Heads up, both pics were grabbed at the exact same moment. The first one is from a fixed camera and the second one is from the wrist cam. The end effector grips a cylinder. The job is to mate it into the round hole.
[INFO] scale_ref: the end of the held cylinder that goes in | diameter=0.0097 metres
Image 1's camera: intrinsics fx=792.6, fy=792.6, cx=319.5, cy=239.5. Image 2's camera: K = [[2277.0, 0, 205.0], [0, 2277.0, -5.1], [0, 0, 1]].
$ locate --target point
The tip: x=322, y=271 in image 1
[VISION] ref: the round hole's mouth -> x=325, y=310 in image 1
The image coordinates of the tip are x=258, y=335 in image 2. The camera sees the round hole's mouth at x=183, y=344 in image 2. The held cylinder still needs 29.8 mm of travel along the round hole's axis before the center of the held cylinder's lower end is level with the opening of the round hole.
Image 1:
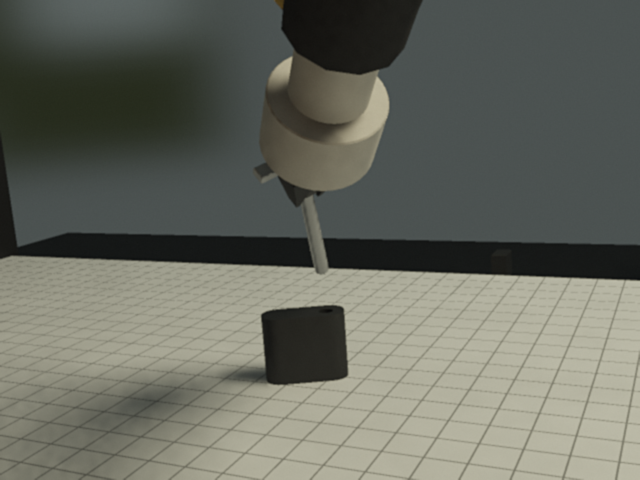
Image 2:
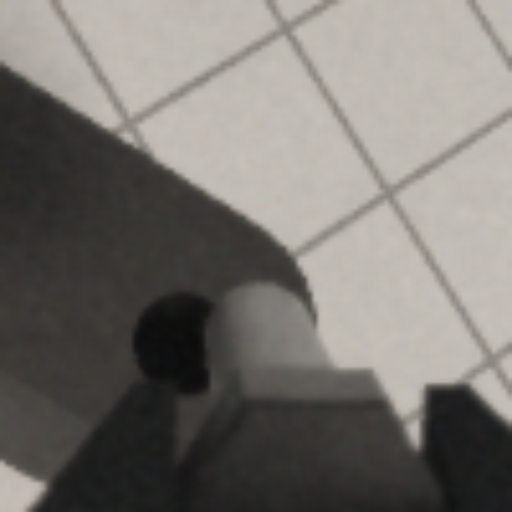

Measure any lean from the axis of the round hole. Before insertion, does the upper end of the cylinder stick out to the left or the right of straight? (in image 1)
left
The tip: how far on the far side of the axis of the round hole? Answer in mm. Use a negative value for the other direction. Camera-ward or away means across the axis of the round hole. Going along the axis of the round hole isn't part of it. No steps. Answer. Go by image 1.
-3
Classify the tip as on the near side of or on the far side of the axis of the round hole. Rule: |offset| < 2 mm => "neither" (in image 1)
near side
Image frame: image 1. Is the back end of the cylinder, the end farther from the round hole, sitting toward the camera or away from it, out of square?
Toward the camera
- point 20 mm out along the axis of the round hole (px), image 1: x=323, y=284
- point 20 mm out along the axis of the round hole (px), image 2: x=245, y=322
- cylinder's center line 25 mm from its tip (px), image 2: x=271, y=378
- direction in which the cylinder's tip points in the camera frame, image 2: [-0.02, 0.01, 1.00]
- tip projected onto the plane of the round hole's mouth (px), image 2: x=164, y=366
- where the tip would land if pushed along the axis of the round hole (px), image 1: x=325, y=312
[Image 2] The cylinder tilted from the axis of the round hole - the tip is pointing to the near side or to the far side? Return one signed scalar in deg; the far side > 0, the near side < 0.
20
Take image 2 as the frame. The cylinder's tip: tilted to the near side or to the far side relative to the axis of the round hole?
far side
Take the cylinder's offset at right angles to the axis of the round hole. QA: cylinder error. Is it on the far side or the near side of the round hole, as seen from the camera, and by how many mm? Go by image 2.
Near side, 3 mm
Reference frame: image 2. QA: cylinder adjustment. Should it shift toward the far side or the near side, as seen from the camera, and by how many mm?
Far side, 3 mm
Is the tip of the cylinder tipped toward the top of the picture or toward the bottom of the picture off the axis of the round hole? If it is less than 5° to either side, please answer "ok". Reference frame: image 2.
up
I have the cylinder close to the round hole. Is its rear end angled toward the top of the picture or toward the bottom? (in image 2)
Bottom
